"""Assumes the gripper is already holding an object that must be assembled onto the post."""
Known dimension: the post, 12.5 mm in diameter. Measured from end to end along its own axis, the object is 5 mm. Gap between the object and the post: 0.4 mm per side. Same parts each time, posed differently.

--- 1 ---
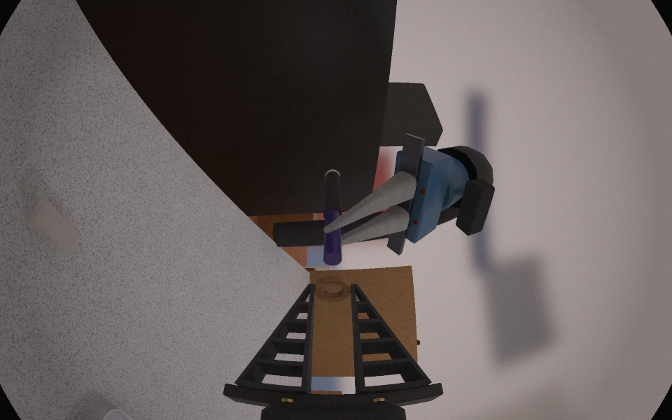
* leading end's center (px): [332, 286]

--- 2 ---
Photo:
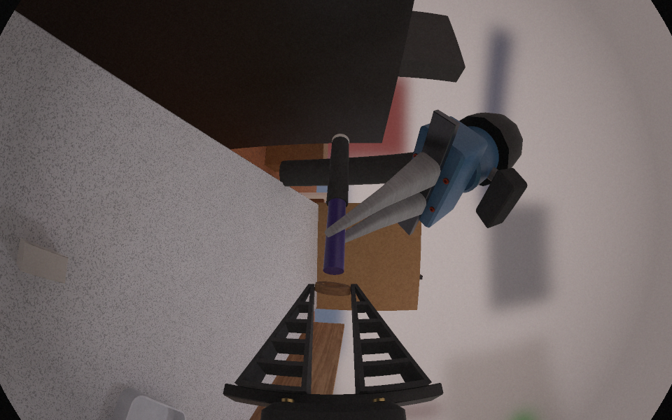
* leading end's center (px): [333, 284]

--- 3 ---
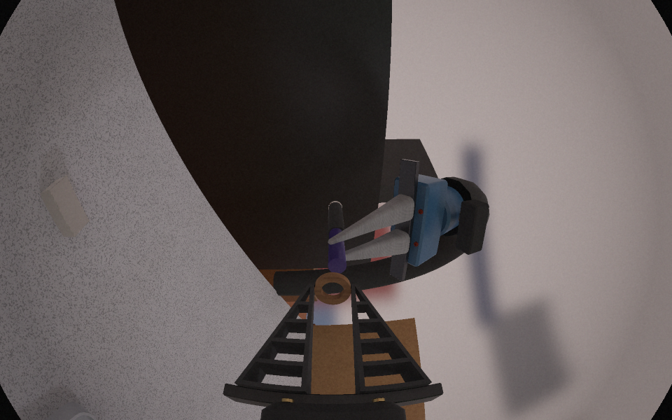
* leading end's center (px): [332, 286]

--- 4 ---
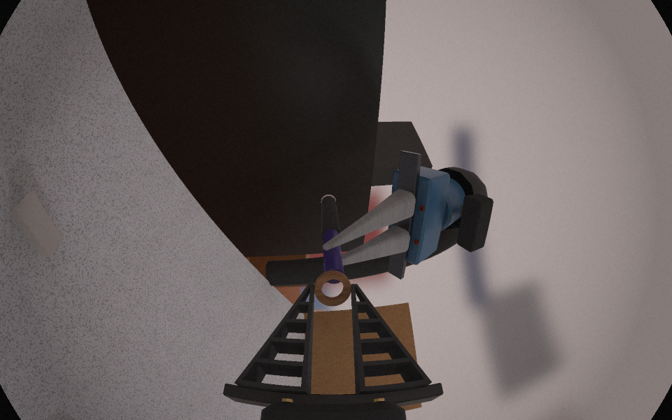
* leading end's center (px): [332, 287]

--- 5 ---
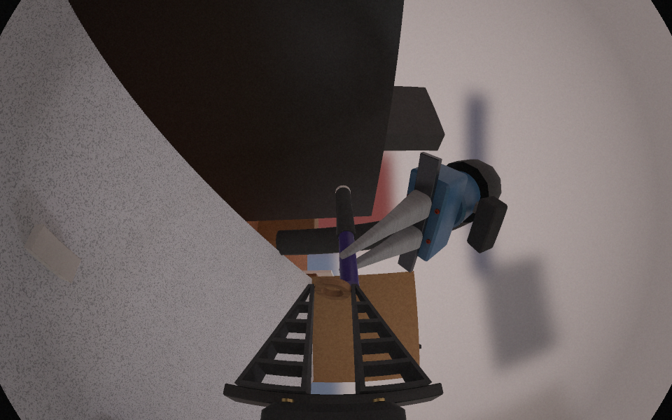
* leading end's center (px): [333, 285]

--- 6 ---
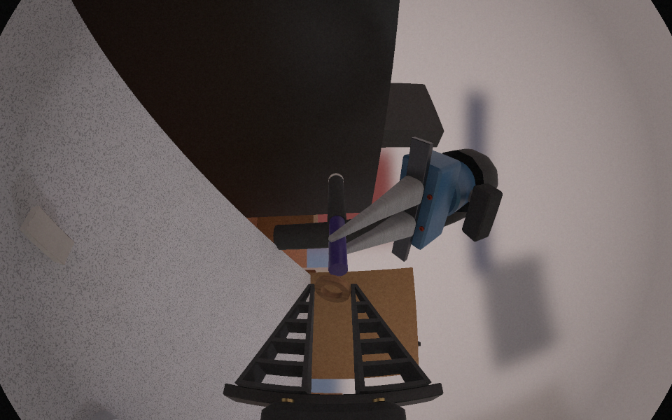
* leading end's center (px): [333, 286]
